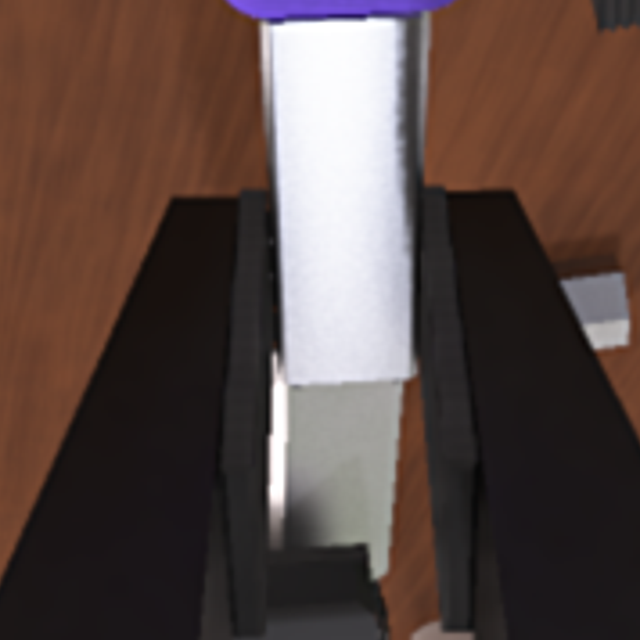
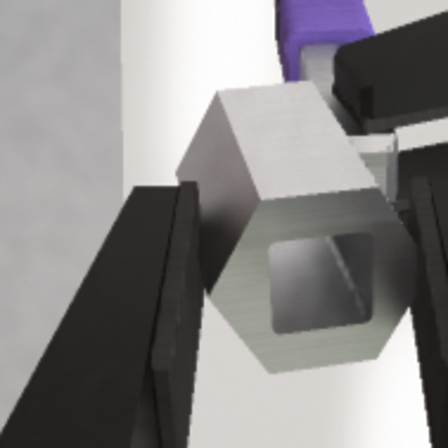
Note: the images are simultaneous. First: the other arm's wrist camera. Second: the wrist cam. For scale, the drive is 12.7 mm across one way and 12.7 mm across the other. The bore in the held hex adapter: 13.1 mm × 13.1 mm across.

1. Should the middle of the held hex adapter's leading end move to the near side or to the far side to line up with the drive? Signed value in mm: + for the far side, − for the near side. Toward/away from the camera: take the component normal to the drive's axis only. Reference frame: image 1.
-14.6

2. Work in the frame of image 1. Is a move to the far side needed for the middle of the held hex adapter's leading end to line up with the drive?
no

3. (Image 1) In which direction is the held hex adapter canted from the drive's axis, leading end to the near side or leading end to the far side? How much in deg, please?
7 degrees to the far side

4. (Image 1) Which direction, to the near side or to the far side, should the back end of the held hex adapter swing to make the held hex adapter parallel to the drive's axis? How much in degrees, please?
7 degrees to the far side

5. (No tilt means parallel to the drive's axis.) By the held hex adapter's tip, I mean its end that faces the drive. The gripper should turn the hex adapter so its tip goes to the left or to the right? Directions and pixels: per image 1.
So the tip goes to the left.

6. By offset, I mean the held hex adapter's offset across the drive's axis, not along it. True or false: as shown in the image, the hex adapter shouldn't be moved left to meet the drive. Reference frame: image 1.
True

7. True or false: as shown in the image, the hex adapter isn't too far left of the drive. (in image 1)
False
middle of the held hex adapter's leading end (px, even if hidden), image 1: [281, 264]
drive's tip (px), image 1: [343, 345]
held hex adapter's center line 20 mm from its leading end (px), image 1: [278, 410]
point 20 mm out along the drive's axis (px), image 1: [345, 477]
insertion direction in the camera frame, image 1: [0.00, -0.68, -0.73]
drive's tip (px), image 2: [359, 177]
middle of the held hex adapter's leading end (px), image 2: [267, 161]
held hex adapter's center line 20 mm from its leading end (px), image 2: [292, 218]
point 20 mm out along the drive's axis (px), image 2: [376, 241]
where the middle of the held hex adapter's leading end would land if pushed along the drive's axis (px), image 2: [266, 151]
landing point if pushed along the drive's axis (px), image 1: [279, 240]

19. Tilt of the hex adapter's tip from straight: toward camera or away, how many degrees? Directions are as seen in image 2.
Away, 2°

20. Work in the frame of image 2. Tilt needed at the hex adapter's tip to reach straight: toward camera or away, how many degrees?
Toward, 2°
